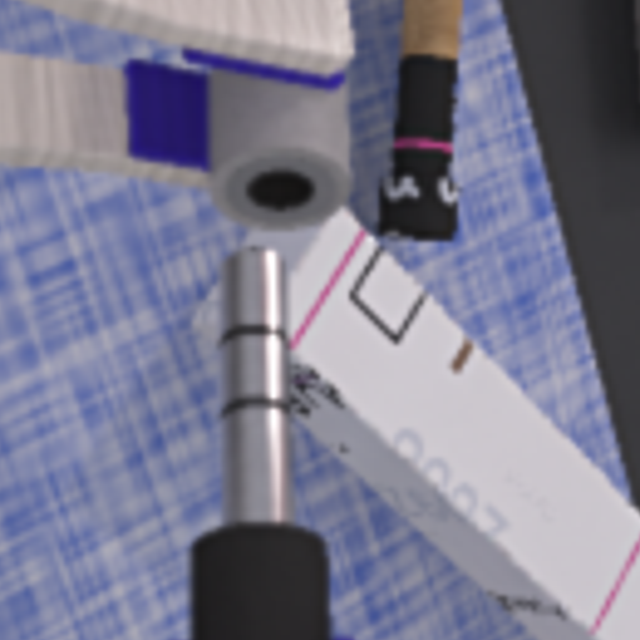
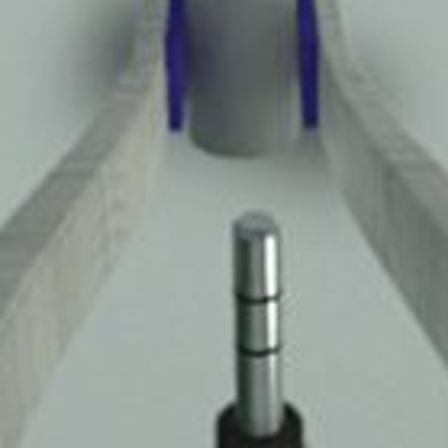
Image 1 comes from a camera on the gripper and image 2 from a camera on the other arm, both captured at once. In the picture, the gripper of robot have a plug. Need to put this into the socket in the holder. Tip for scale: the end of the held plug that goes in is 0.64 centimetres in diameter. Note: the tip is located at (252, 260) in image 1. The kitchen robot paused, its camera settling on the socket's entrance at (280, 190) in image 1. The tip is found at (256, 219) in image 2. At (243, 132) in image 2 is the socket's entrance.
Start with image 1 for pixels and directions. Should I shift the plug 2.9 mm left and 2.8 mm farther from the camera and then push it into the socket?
No. That move goes the wrong way. Shift the plug 2.9 mm right and 2.8 mm farther from the camera. Then push it straight in.
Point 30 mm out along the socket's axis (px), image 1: (289, 461)
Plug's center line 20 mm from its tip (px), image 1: (256, 448)
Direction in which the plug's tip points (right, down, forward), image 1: [-0.03, -0.88, 0.48]
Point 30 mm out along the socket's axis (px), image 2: (247, 340)
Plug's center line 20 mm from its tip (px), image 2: (258, 358)
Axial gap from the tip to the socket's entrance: 10.0 mm
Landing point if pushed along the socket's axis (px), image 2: (254, 146)
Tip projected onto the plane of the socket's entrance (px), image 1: (250, 174)
